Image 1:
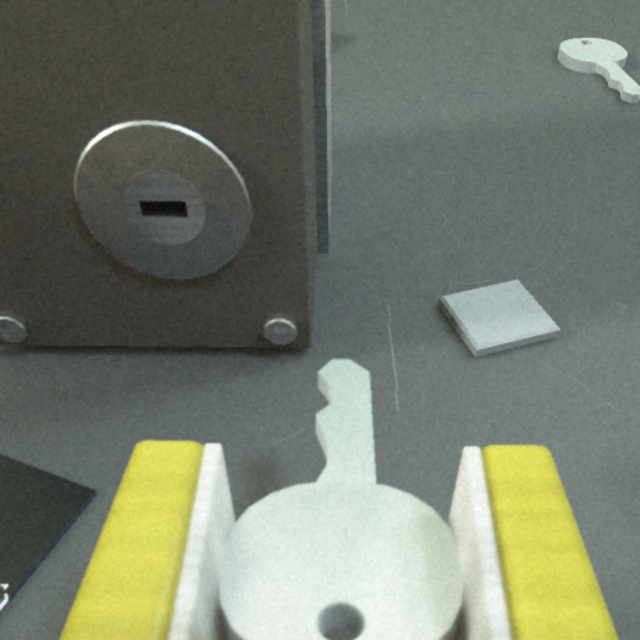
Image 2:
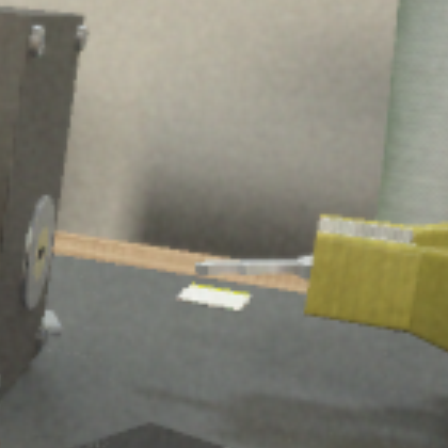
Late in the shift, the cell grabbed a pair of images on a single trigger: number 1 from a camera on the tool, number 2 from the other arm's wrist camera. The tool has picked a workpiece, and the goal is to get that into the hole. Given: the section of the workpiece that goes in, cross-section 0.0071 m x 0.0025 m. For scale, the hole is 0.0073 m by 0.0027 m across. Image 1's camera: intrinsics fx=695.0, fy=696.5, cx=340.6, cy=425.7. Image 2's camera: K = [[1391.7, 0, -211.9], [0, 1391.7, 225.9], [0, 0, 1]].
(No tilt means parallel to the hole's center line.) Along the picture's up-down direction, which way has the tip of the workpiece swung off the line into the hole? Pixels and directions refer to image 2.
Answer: Downward
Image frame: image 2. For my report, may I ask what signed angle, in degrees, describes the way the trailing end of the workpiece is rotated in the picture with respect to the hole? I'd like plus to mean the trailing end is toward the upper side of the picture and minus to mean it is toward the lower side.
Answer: +10°
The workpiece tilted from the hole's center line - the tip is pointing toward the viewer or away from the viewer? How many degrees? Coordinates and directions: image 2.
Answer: away, 1°
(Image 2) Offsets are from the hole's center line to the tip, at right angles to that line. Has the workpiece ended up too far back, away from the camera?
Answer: Yes
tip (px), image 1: (341, 367)
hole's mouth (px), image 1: (163, 208)
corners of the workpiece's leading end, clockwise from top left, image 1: (332, 359), (349, 359), (349, 375), (332, 375)
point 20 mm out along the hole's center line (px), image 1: (137, 285)
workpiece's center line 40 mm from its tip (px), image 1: (340, 628)
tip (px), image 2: (195, 268)
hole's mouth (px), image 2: (40, 253)
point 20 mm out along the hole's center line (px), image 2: (126, 267)
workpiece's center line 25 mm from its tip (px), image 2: (303, 267)
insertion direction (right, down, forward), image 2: [-0.92, -0.16, 0.35]
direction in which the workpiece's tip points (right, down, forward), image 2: [-0.93, 0.02, 0.37]
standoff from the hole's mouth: 33 mm
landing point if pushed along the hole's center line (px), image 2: (62, 246)
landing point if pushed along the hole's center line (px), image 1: (343, 225)
